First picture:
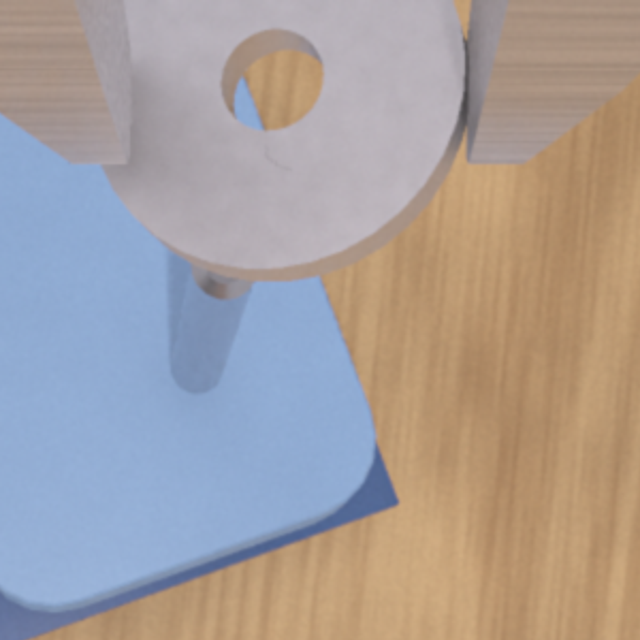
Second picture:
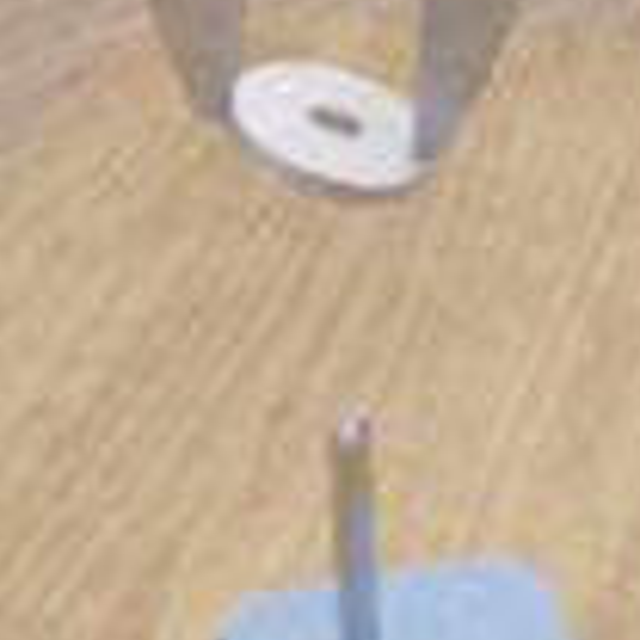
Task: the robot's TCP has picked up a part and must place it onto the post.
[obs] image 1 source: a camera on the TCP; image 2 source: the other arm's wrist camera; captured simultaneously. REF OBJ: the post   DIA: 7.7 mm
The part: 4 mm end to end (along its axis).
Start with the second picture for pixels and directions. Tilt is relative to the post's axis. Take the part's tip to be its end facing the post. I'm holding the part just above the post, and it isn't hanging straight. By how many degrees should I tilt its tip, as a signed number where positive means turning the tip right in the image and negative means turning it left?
19.1°
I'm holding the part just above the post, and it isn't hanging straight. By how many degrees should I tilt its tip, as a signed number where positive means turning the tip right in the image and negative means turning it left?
19.1°
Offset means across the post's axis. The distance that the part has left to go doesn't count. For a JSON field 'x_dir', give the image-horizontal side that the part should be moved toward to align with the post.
right
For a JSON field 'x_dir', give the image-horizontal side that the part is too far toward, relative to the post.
left
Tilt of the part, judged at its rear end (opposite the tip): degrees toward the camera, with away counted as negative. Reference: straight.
4.8°
